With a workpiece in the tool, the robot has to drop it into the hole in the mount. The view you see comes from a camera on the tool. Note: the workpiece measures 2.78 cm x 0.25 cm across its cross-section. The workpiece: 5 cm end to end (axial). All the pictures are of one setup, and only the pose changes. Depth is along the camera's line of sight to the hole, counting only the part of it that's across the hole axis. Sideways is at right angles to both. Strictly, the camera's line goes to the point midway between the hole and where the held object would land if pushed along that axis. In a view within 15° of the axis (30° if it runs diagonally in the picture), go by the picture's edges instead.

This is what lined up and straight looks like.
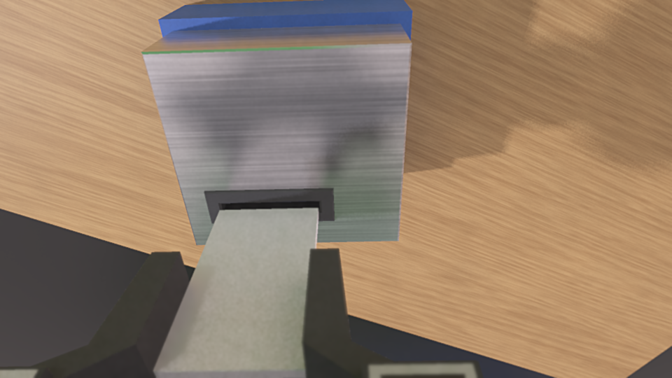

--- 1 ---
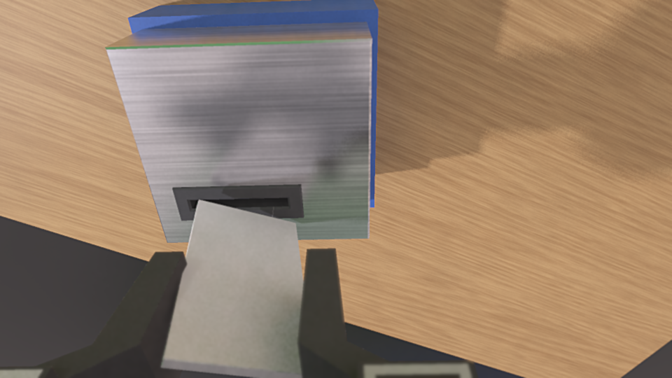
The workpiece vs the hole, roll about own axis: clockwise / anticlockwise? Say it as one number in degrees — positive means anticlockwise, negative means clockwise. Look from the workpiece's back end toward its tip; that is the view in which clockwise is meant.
-24.8

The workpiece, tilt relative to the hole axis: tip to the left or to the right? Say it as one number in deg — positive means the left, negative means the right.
8.9

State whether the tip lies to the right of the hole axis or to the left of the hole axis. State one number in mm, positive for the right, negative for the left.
3

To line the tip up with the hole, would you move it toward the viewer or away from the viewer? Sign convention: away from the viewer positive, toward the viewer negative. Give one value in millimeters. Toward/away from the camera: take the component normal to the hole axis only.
0

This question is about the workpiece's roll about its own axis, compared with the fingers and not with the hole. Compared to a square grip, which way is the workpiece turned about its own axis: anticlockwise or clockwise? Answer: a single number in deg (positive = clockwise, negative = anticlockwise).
24.8
